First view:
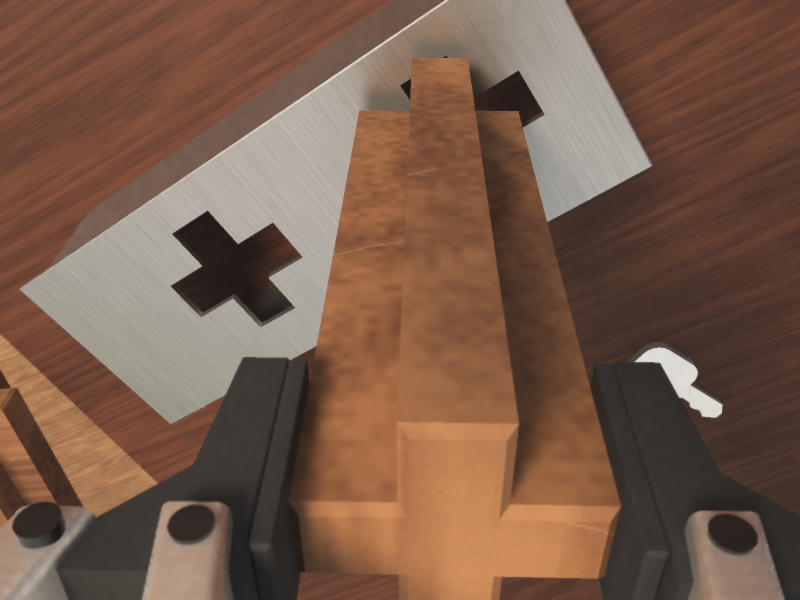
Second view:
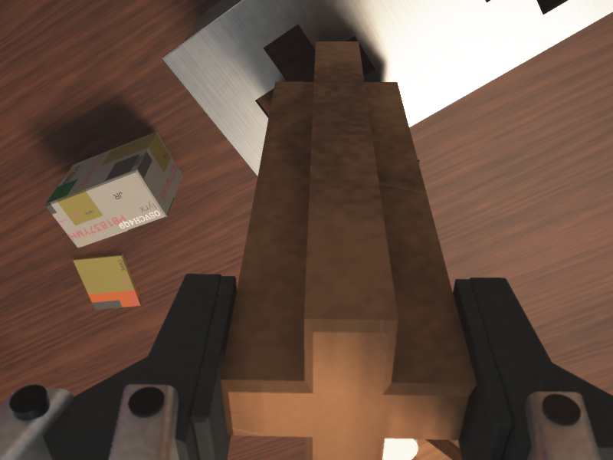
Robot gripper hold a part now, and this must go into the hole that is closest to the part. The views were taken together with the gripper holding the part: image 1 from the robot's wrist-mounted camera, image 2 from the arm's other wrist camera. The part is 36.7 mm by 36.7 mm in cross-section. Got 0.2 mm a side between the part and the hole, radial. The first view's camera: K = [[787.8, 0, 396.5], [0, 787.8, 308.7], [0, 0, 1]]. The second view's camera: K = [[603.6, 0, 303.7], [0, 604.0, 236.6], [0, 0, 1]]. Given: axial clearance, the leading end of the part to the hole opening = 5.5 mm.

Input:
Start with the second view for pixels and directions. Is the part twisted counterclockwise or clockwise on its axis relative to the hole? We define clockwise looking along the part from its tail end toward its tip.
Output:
clockwise
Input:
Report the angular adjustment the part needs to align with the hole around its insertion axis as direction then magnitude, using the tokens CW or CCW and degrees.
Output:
CCW 34
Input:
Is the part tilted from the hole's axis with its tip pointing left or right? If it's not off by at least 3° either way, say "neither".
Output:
neither
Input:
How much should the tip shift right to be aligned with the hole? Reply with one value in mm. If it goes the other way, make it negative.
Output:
-6.5
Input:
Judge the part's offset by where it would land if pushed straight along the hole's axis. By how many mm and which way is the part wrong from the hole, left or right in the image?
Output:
6.5 mm right
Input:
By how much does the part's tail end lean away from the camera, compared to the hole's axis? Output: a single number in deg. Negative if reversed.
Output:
0
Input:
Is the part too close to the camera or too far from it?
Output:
Too far
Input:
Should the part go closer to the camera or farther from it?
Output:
Closer
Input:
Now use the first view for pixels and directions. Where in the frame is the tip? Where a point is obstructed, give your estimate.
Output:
(437, 133)
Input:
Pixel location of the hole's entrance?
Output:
(464, 133)
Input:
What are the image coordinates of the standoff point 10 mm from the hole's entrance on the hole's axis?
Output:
(466, 150)
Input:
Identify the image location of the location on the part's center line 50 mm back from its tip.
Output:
(441, 241)
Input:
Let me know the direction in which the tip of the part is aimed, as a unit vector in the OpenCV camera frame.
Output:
[0.03, -0.58, 0.82]
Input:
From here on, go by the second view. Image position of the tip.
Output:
(335, 99)
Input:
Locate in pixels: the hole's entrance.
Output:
(314, 85)
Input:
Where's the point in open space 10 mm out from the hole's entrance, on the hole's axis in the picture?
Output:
(314, 98)
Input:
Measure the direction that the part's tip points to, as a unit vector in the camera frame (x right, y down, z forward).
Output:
[0.03, -0.58, 0.82]
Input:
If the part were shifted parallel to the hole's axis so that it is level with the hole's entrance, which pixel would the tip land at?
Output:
(335, 93)
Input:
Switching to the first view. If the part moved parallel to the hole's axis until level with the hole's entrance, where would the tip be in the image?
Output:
(437, 124)
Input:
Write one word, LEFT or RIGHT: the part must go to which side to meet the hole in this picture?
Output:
RIGHT
